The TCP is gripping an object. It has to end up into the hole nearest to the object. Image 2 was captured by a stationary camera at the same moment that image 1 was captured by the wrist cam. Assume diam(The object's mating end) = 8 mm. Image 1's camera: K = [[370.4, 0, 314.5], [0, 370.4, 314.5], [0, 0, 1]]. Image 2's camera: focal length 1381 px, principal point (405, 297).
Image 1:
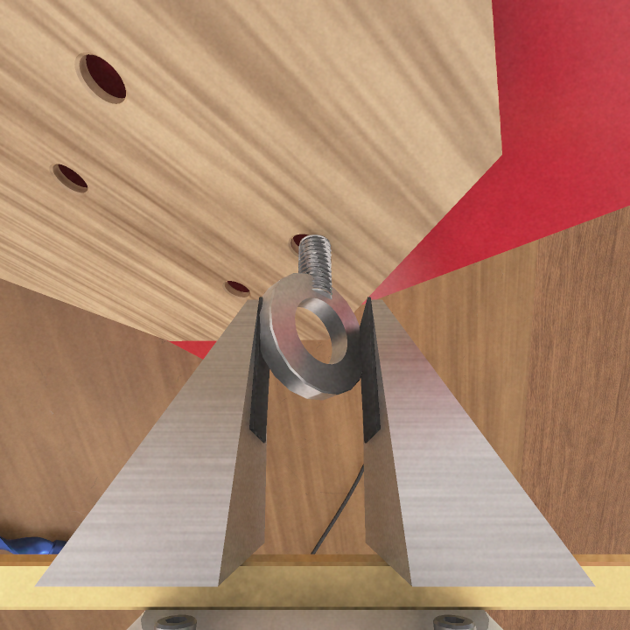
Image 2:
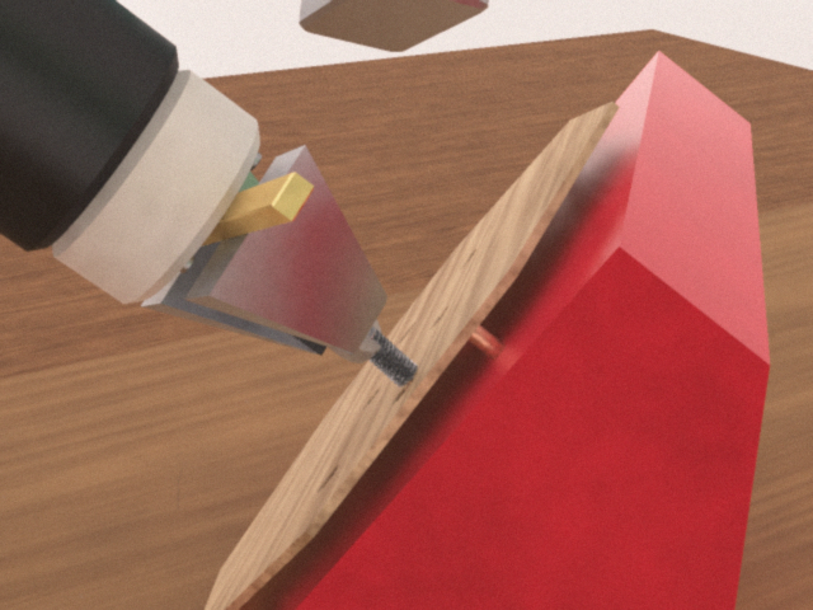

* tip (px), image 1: (314, 244)
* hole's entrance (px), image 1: (306, 248)
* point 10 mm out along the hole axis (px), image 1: (295, 278)
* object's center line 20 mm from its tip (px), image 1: (314, 313)
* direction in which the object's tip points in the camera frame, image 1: [0.00, -0.85, 0.53]
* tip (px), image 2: (408, 376)
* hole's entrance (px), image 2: (403, 390)
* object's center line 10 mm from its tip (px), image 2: (381, 352)
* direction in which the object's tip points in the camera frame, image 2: [0.71, 0.64, 0.30]
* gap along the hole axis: 1.4 mm
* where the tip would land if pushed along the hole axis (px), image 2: (412, 379)
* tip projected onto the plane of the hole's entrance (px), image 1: (316, 240)

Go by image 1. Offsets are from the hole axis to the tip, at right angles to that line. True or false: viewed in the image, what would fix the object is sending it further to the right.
False

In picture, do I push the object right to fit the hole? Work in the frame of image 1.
No

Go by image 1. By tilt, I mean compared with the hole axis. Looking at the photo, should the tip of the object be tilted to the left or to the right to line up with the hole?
To the right.

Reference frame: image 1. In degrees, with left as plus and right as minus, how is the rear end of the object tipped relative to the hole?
-14°

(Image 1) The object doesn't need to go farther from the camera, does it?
Yes, it does.

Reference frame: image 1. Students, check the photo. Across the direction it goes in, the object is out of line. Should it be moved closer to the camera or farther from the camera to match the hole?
Farther
